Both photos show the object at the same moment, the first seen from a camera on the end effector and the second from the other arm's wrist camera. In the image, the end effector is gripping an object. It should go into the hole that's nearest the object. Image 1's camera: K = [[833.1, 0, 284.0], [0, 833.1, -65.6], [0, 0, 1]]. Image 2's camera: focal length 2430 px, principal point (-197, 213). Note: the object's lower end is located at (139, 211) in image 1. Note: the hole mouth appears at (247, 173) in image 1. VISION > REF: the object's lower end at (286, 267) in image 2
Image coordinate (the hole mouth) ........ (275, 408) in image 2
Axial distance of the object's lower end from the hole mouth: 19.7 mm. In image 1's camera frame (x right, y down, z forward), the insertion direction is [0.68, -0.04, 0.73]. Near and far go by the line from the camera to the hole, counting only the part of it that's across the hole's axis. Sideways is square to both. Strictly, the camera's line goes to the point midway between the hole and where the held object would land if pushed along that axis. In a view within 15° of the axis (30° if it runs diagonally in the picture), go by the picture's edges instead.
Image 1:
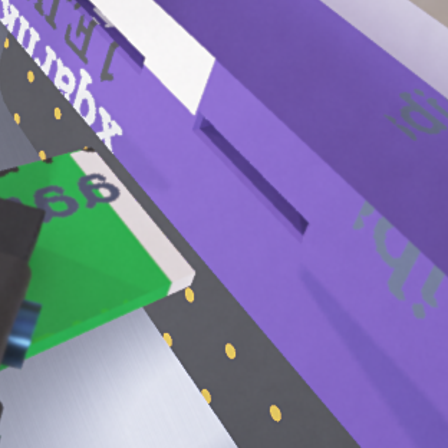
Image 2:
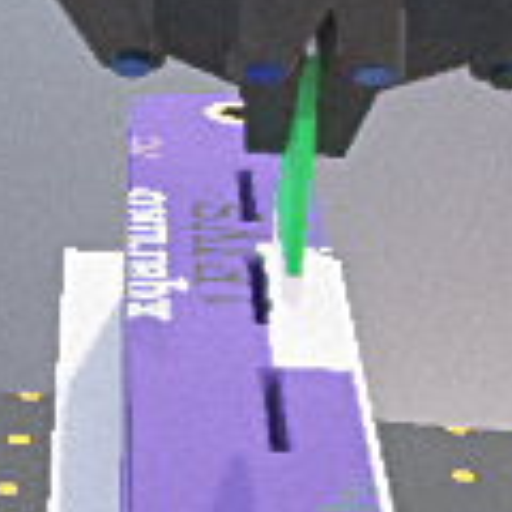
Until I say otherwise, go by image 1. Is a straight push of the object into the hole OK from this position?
Yes. It's lined up and straight, so slide it straight in.
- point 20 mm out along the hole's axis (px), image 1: (137, 212)
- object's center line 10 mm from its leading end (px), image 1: (72, 234)
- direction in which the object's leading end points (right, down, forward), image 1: [0.68, -0.04, 0.73]
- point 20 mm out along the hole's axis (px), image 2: (286, 265)
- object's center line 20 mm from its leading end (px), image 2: (297, 119)
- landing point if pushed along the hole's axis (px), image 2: (275, 407)
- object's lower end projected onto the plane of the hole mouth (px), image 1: (247, 173)

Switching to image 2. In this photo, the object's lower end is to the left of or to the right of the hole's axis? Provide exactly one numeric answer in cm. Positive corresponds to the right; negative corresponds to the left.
0.00
